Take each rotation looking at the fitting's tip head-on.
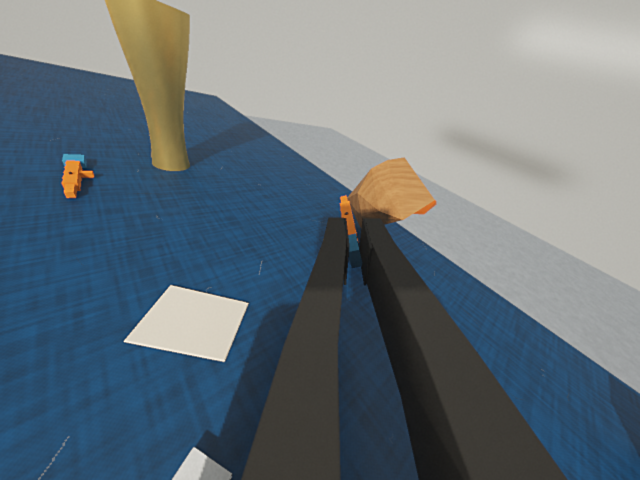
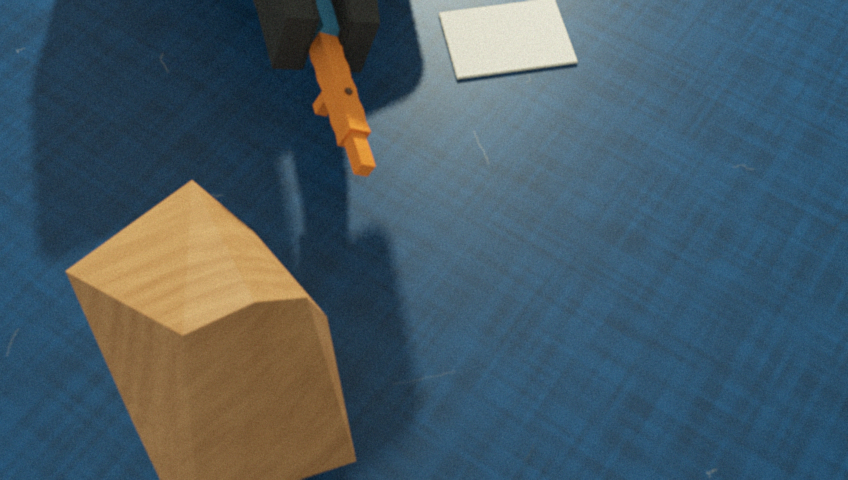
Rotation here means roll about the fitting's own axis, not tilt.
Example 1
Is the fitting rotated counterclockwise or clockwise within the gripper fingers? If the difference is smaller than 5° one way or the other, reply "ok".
clockwise
